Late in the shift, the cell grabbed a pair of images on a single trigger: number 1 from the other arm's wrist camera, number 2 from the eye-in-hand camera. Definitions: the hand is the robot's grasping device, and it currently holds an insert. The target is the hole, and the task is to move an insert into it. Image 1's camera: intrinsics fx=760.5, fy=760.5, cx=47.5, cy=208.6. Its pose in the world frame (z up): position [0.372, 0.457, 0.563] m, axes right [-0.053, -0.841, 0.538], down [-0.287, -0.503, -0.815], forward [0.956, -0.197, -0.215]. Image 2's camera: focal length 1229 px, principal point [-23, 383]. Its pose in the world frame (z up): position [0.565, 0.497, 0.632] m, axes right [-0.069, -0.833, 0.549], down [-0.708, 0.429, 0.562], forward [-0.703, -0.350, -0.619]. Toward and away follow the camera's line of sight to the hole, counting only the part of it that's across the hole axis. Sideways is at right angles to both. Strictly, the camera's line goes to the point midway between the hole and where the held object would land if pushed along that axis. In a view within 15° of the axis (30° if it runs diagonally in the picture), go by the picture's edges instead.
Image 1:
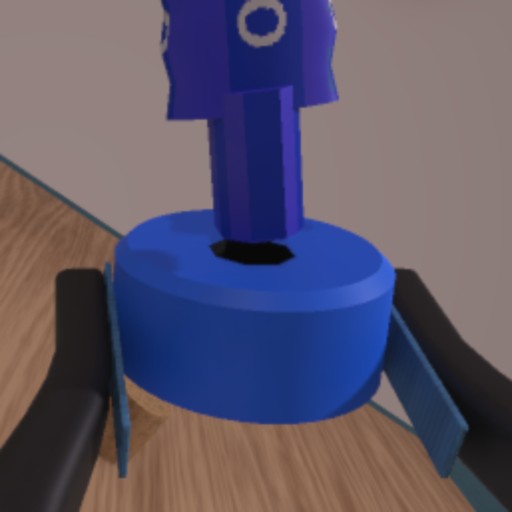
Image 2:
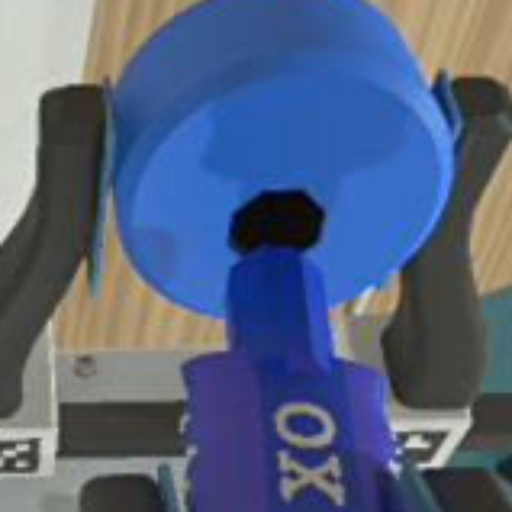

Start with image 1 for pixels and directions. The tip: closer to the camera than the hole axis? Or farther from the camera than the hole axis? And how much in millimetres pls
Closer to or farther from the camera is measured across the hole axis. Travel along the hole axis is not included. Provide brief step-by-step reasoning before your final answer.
Image 1: tip at [258, 229], hole at [251, 250]
Image 2: tip at [272, 282], hole at [275, 227]
Let g be the gap along the axis, d the offset away from image 1's camera, and s the offset to the right in image 1
s ≈ 0.7 mm
In image 1 it looks 3.0 mm out along the axis: 0.94 g + 0.33 d = 3.0
In image 2 it looks 6.1 mm out along the axis: 0.64 g - 0.61 d + 0.47 s = 6.1
Solving: g = 4.8 mm, d = -4.5 mm
=> 4.5 mm closer
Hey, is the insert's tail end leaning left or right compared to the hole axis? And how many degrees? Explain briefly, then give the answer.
Tip at [258, 229]
20 mm back along its center line: [250, 81]
If it were straight, that would be at [270, 81]
The difference has a component of 20.6 px left
At about 8.07 px/mm, that's 20.6 / 8.07 = 2.6 mm
Its tail end leans asin(2.6 / 20) = 7° that way, so its tip points right
=> 7 deg left
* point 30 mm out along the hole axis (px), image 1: [268, 36]
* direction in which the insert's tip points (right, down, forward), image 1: [0.12, 0.96, 0.26]
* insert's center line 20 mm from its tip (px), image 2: [283, 398]
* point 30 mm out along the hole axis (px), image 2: [330, 408]
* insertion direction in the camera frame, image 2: [-0.01, -0.70, 0.71]
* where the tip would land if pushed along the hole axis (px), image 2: [265, 257]
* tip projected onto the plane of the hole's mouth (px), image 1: [255, 262]
